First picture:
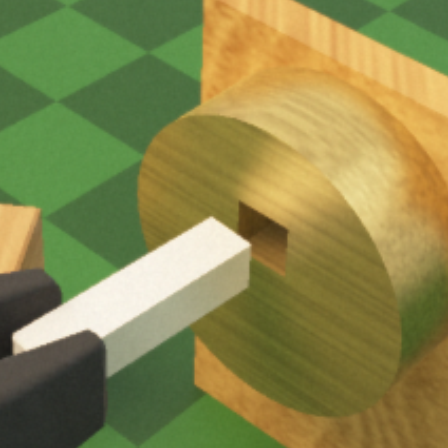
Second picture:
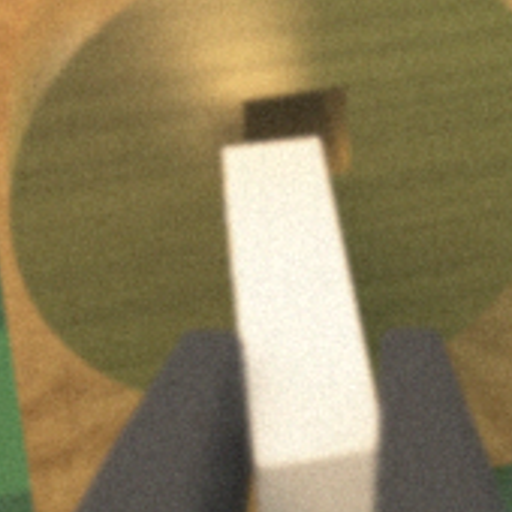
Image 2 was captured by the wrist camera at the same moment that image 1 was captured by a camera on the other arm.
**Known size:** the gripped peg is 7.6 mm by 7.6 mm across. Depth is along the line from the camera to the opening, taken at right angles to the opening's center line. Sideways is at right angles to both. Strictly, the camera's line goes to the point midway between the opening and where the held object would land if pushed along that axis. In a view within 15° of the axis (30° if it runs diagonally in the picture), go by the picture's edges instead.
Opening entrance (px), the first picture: (262, 238)
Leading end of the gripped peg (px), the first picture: (231, 250)
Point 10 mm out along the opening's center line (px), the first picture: (211, 275)
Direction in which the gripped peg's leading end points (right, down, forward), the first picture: [0.67, -0.38, 0.64]
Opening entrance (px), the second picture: (296, 136)
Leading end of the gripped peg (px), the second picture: (272, 180)
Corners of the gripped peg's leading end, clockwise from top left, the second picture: (223, 146), (317, 136), (319, 212), (228, 223)
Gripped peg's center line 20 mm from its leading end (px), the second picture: (298, 349)
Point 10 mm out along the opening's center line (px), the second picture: (319, 206)
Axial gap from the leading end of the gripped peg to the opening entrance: 3 mm
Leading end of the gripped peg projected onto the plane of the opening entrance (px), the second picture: (266, 158)
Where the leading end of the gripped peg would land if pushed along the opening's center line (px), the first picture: (247, 239)
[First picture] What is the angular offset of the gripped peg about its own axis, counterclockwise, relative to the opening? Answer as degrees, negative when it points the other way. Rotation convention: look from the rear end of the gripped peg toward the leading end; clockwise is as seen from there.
0.0
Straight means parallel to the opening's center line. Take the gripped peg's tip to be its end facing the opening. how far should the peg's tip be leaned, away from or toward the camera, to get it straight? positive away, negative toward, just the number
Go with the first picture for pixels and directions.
+2.5°
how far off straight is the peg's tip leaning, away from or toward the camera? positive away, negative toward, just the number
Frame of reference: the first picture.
-2.5°
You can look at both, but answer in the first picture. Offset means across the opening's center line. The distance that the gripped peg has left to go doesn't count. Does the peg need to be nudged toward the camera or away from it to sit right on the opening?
Toward it
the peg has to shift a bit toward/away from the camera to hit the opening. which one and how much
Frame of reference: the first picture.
toward, 3 mm
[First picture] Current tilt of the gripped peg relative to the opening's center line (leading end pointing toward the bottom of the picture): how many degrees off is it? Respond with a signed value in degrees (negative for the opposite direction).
3.7
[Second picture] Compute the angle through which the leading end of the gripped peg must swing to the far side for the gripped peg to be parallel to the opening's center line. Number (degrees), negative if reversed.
-1.1
